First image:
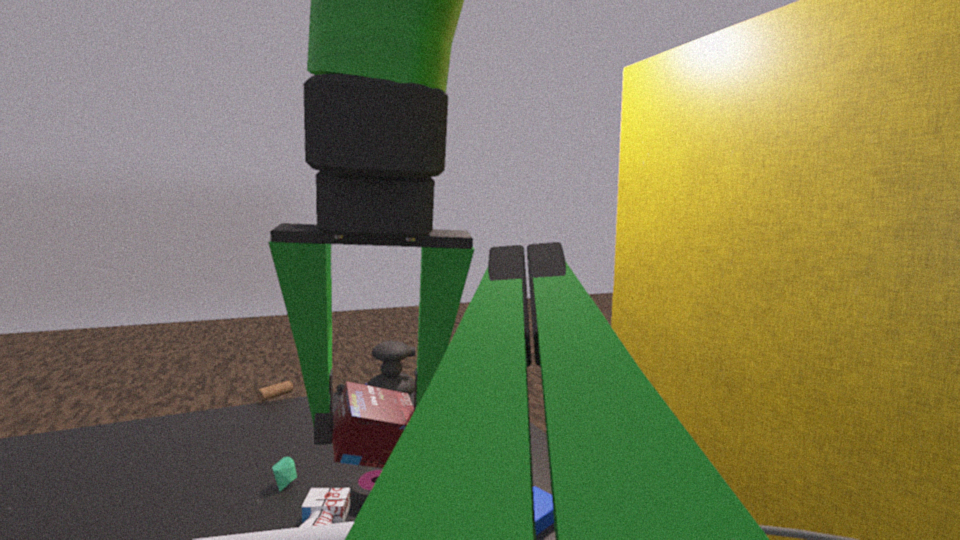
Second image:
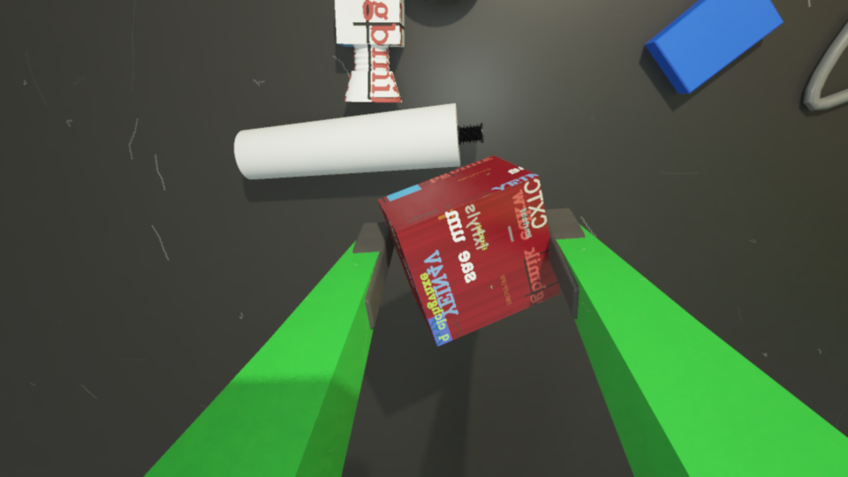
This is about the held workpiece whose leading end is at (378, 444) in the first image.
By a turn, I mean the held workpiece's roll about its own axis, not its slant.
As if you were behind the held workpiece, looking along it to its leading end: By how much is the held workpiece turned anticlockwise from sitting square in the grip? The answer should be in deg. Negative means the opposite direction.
19
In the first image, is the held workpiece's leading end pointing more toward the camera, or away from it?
toward
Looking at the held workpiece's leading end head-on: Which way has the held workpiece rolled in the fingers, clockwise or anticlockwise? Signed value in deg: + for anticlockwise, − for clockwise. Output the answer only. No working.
-19
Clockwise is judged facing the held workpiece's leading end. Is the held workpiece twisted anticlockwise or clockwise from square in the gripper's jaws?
clockwise
